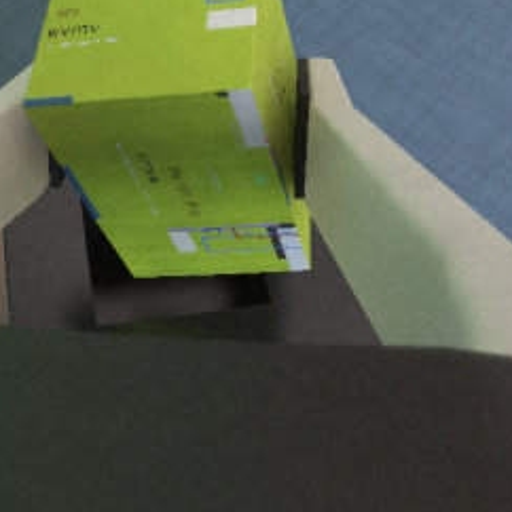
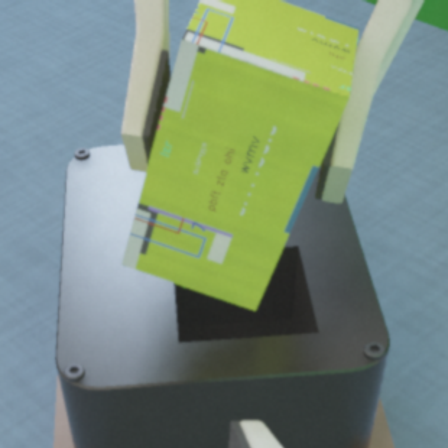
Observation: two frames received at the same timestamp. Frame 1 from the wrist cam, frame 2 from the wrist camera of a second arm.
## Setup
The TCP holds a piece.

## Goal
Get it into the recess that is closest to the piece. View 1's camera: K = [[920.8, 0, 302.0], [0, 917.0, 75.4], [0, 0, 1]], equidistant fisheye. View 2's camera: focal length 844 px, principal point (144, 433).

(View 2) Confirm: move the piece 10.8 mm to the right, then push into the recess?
No. Swing the piece's upper end 17° to the left, pivoting on its leading end. Turn it 15° anticlockwise, as seen from its upper end. Then make that move, and guide it straight in.
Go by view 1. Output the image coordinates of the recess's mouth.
(170, 240)
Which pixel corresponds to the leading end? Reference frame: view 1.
(225, 198)
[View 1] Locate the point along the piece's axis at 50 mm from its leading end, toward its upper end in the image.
(159, 41)
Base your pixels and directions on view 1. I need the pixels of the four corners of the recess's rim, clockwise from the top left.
(77, 180), (236, 164), (271, 303), (97, 325)
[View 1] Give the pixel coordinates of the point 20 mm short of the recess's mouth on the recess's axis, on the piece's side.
(173, 188)
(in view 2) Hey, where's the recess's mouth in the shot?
(241, 292)
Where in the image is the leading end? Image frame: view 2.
(200, 248)
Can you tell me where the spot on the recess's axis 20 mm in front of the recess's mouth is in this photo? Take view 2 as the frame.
(242, 232)
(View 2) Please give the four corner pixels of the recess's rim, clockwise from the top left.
(171, 255), (298, 245), (319, 332), (178, 343)
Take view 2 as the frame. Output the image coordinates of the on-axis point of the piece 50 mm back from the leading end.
(264, 68)
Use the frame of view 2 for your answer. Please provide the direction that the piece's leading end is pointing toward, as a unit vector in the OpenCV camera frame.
[-0.23, 0.63, 0.74]
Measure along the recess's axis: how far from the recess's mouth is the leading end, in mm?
15.4 mm
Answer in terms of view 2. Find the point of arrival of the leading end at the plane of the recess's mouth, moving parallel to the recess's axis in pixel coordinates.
(202, 293)
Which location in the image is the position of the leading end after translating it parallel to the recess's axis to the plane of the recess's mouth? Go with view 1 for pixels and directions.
(219, 237)
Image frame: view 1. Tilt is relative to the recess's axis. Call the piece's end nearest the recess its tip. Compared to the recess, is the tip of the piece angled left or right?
Right.
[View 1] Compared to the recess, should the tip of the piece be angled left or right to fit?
Left.
